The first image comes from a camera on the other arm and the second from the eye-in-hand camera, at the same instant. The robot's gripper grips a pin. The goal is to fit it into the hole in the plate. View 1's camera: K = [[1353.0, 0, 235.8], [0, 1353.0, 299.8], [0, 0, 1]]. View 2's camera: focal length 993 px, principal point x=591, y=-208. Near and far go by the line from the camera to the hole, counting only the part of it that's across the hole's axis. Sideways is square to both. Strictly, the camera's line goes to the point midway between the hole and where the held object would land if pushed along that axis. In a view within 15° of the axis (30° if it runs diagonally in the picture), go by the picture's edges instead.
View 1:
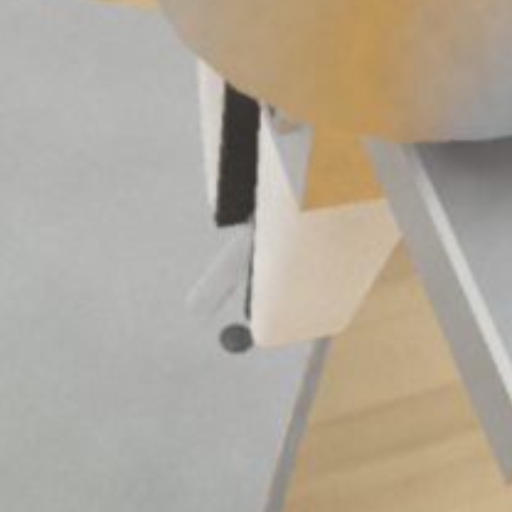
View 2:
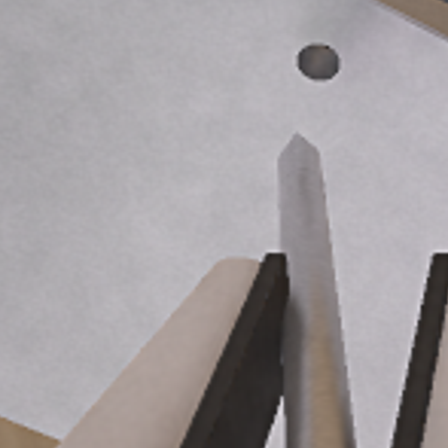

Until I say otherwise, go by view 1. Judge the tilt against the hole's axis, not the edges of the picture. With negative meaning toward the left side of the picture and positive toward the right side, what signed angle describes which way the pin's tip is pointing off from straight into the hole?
-15.9°
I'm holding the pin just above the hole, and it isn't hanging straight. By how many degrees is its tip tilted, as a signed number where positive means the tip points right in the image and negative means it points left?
-15.9°
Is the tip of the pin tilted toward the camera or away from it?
away
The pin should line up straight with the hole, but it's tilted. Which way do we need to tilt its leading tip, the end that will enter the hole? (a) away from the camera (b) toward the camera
b
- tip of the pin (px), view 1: x=189, y=318
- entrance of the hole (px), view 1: x=236, y=338
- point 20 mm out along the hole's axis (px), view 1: x=238, y=255
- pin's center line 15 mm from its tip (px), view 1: x=219, y=283
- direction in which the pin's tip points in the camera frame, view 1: [-0.29, 0.32, 0.90]
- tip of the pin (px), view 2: x=297, y=136
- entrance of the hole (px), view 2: x=318, y=62
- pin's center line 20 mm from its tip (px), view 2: x=303, y=225
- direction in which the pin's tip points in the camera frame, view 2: [-0.31, -0.10, 0.95]
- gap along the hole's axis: 4.9 mm
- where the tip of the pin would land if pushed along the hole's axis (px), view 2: x=308, y=109
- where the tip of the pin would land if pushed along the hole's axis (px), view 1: x=190, y=338
